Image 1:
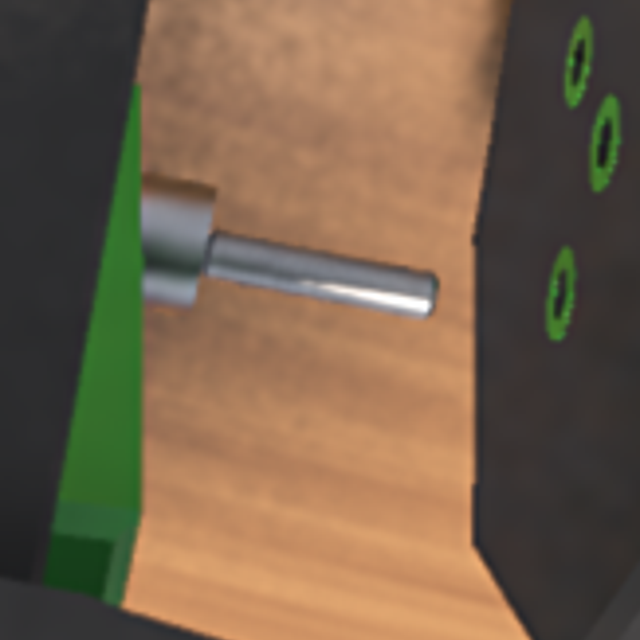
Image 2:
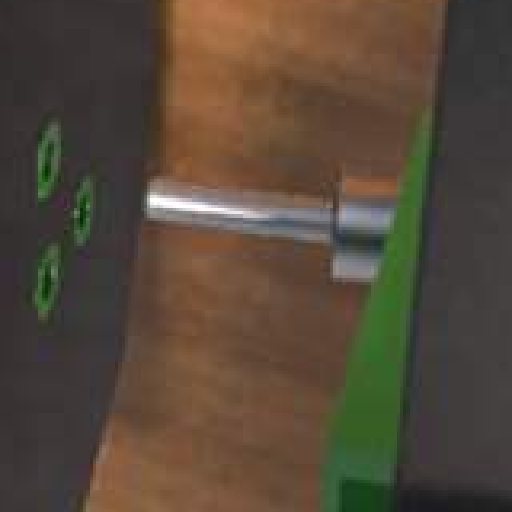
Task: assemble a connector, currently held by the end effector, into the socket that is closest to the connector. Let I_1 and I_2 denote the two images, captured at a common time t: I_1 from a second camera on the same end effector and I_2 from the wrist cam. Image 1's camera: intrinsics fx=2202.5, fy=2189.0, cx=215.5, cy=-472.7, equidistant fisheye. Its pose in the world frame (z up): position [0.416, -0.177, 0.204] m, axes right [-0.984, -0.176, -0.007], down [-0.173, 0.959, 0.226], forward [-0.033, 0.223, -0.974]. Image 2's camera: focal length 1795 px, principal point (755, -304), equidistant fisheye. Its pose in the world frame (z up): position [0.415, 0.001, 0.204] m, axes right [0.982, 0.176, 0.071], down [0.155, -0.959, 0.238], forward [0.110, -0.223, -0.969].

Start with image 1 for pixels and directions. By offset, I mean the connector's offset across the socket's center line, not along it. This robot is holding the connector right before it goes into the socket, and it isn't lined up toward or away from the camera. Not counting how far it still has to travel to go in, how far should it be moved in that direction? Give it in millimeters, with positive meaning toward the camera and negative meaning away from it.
-2.5 mm

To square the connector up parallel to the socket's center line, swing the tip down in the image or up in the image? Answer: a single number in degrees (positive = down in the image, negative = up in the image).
-3

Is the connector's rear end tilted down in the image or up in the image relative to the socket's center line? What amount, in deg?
Up, 3°

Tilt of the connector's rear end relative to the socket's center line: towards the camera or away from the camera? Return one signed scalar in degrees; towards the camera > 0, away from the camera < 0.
-4
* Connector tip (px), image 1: (435, 297)
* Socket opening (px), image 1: (561, 294)
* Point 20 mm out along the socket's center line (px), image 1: (310, 261)
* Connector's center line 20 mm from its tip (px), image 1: (177, 246)
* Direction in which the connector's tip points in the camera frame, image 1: [0.98, 0.20, -0.05]
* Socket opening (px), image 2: (48, 160)
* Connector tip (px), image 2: (146, 196)
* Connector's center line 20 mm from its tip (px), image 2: (358, 225)
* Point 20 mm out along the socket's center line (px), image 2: (252, 198)
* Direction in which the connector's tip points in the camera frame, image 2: [-0.97, -0.14, -0.20]
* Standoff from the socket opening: 10.4 mm
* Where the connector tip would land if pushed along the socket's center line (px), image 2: (40, 176)
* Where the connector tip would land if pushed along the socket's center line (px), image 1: (566, 313)

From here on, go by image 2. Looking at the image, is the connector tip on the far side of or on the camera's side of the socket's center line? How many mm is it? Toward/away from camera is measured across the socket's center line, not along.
Camera's side, 2.5 mm

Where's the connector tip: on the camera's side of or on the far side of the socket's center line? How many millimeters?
Camera's side, 2.5 mm
